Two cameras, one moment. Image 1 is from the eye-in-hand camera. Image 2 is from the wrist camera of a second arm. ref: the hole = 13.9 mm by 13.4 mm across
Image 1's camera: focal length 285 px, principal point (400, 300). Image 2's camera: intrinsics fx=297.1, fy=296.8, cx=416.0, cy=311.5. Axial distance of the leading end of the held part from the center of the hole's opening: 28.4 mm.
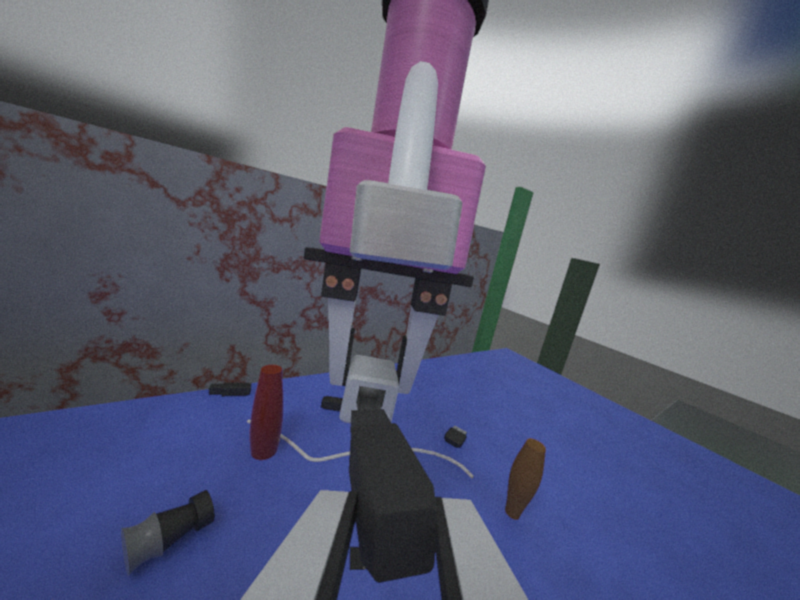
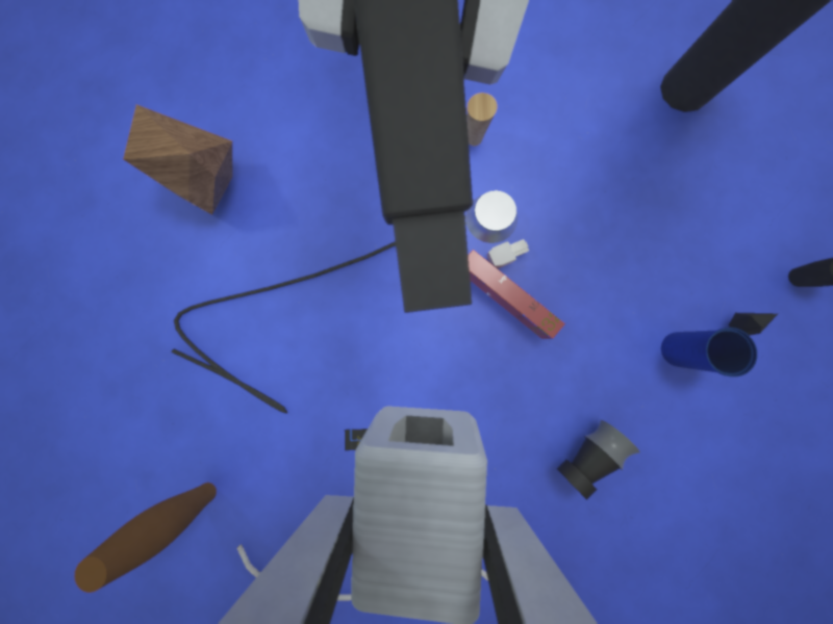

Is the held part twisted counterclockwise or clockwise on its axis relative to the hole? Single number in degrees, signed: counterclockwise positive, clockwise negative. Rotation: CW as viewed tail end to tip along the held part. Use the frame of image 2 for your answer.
8
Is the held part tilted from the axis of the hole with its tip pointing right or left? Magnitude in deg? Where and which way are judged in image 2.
Right, 8 degrees
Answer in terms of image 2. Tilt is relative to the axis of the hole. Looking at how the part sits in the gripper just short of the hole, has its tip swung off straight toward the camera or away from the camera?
Its tip has swung 9° away from the camera.
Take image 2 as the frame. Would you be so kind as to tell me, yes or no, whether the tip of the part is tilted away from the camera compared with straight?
Yes
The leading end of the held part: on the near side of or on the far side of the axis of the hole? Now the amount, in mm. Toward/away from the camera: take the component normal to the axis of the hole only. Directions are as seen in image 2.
Near side, 3.5 mm
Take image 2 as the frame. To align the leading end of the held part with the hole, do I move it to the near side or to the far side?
Far side
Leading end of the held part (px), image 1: (366, 426)
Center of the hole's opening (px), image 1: (369, 401)
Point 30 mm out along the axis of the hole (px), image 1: (368, 437)
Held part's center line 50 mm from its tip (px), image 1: (397, 520)
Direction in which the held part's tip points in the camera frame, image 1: [-0.25, 0.01, 0.97]
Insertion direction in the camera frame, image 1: [-0.09, -0.12, 0.99]
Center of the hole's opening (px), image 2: (422, 428)
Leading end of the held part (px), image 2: (434, 303)
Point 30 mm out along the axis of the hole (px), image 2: (428, 295)
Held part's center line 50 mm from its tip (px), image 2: (404, 26)
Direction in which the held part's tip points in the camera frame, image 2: [0.12, 0.97, 0.20]
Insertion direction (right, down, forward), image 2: [-0.04, 1.00, 0.05]
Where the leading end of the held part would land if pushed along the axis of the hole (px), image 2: (428, 436)
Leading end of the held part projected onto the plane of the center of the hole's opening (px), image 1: (368, 394)
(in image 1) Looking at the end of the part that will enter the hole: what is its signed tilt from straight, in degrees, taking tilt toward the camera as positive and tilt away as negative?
-8°
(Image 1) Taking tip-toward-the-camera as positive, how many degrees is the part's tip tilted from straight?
-8 degrees
